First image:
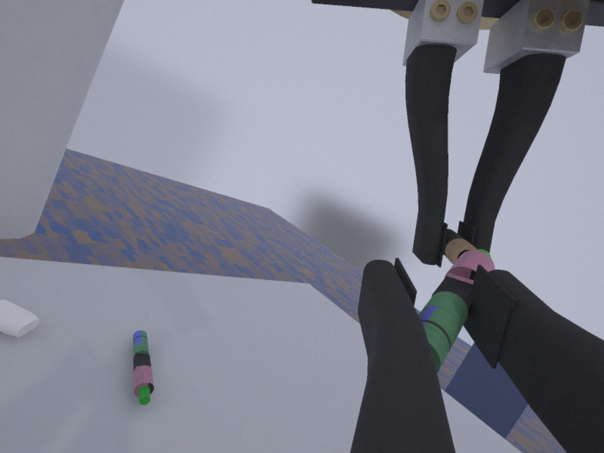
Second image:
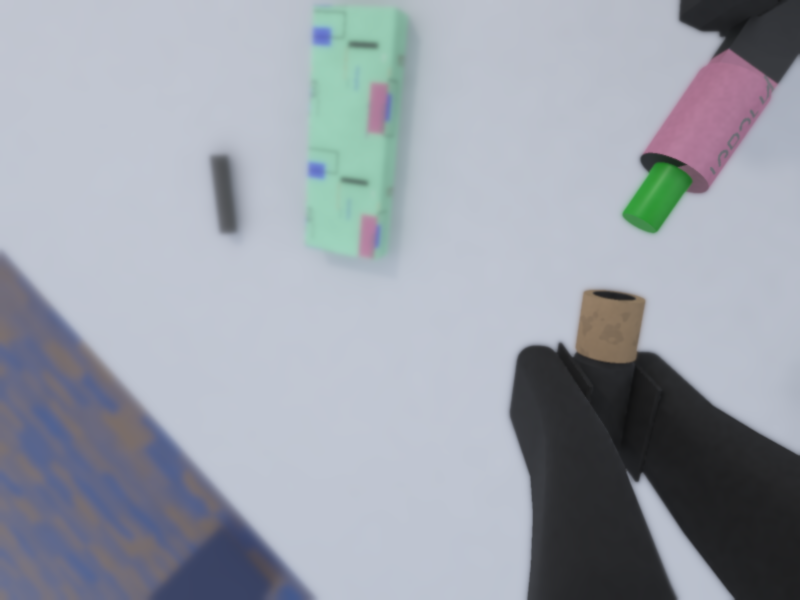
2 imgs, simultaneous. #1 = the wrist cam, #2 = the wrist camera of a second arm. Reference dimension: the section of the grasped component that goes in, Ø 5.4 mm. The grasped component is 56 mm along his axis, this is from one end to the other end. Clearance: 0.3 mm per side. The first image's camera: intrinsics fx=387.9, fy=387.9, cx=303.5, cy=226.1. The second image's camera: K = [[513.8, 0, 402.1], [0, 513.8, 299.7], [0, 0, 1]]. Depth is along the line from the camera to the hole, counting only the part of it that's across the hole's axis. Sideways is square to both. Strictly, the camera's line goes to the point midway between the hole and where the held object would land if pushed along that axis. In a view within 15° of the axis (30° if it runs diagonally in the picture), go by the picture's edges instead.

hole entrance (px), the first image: [466, 258]
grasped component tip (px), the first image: [481, 257]
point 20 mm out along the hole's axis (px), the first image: [491, 281]
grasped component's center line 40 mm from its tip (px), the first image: [442, 318]
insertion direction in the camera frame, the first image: [0.08, -0.22, 0.97]
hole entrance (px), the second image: [614, 295]
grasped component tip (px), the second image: [638, 223]
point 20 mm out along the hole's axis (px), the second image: [636, 155]
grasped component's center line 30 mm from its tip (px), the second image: [772, 29]
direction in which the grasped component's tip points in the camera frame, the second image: [-0.54, 0.83, 0.09]
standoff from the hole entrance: 1.1 cm
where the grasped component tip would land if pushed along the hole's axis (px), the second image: [625, 302]
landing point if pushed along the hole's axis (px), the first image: [468, 247]

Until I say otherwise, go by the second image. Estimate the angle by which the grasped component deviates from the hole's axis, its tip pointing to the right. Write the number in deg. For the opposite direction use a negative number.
-24

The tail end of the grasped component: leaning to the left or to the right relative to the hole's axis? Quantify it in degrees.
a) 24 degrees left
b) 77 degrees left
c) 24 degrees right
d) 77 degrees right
c

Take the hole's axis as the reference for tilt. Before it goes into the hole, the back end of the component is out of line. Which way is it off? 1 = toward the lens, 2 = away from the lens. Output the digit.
2

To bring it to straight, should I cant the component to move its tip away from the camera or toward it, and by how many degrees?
Tip away from the camera, 20°

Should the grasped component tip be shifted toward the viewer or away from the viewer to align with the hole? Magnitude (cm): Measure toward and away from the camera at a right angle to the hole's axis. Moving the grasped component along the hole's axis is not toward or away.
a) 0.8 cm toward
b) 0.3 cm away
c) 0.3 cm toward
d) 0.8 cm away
b

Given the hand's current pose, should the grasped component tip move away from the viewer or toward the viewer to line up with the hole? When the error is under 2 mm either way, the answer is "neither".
away

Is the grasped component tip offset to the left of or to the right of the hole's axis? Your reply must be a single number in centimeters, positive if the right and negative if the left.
0.2

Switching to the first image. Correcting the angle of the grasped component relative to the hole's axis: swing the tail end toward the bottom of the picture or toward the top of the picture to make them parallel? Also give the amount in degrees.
up, 4 degrees

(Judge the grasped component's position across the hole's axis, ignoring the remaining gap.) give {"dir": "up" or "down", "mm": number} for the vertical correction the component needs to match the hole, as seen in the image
{"dir": "down", "mm": 4}
